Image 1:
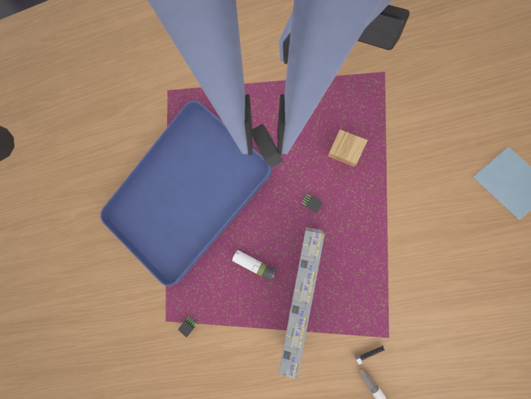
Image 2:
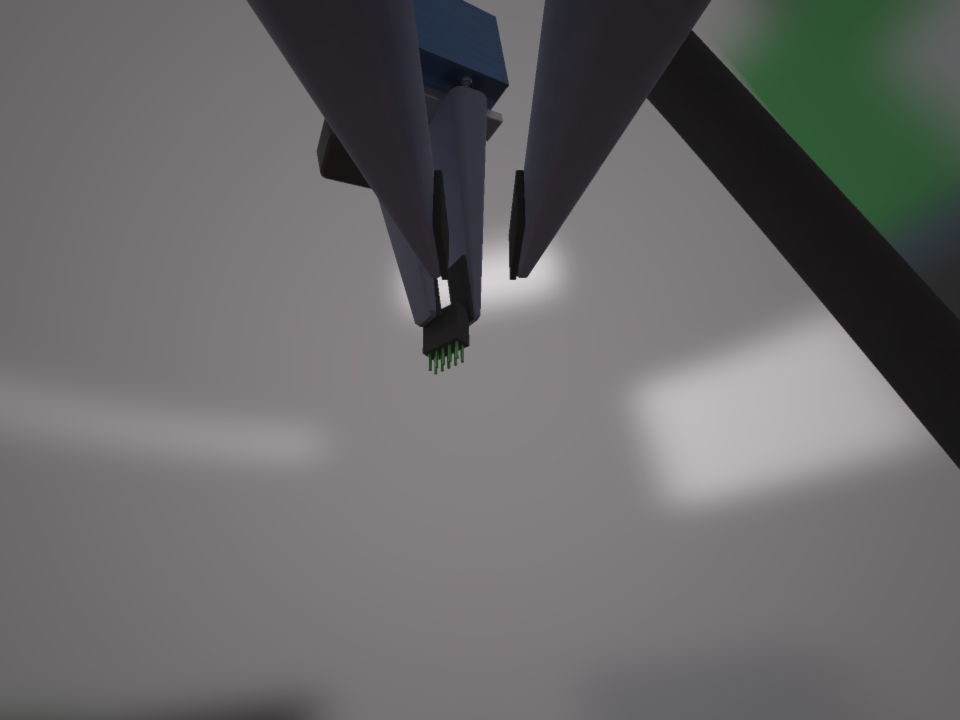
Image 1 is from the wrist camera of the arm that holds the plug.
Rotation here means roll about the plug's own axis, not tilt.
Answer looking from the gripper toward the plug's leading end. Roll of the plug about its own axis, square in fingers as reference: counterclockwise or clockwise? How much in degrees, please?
counterclockwise, 26°
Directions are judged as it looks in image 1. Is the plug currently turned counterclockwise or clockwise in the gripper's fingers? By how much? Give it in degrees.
counterclockwise, 26°
